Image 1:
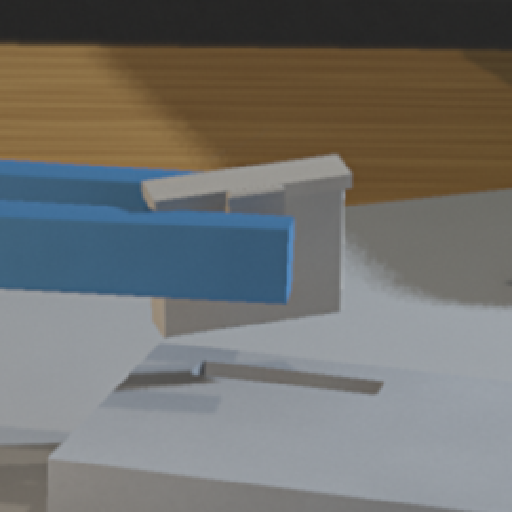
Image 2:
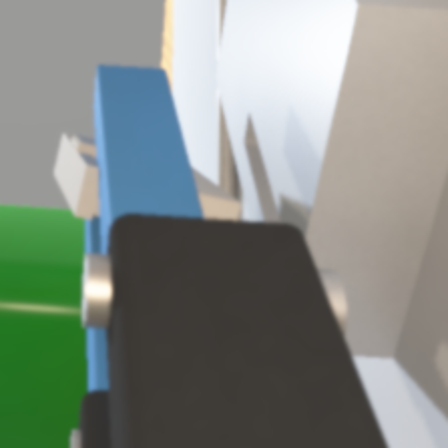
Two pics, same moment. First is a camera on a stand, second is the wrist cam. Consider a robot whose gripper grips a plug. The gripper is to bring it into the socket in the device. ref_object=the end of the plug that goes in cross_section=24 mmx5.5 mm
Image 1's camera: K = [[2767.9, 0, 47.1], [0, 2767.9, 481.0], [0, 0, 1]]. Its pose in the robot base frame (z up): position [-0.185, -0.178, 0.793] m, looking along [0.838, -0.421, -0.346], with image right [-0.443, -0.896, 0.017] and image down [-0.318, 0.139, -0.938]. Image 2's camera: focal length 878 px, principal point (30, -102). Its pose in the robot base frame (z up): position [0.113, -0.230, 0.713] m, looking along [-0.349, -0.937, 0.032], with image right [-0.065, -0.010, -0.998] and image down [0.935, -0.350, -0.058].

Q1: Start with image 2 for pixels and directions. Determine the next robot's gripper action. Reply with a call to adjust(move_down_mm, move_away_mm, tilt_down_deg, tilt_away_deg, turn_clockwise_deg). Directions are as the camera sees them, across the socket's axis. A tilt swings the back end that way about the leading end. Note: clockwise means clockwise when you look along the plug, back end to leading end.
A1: adjust(-3.1, 4.7, 9, 7, 31)

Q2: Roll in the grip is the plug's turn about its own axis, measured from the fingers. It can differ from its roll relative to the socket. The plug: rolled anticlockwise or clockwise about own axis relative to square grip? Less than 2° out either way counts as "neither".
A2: anticlockwise
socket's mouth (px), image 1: (287, 377)
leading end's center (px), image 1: (246, 316)
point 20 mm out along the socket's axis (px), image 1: (295, 227)
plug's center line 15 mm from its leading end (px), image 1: (246, 210)
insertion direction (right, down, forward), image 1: [-0.02, 0.94, 0.35]
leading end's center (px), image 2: (210, 203)
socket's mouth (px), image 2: (261, 182)
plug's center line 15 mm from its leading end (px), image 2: (102, 177)
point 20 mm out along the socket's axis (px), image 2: (117, 172)
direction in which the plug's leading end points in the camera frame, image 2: [0.97, 0.24, 0.04]
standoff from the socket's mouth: 8 mm
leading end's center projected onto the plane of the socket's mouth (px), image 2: (270, 207)
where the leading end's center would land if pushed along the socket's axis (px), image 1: (244, 374)

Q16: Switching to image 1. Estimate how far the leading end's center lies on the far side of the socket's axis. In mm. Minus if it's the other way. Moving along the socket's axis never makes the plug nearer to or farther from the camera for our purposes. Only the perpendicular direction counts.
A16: 1
